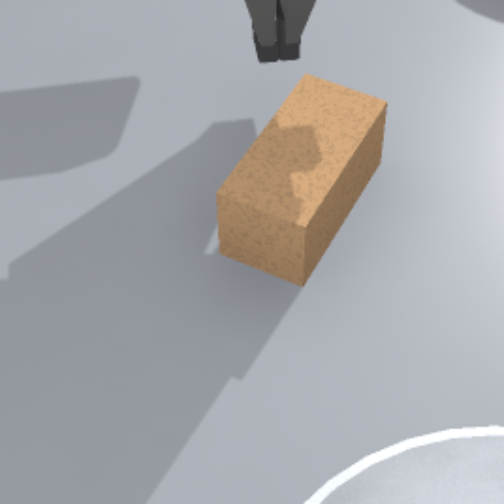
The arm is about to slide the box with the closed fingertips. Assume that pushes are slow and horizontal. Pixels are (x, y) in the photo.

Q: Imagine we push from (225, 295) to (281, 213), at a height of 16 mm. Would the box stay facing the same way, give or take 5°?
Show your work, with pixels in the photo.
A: In the photo, it goes mostly up.
The center of mass is at (304, 176).
The push's line passes through the center of mass.
Pushing up, through the center of mass, slides it with almost no turn.
Answer: Yes
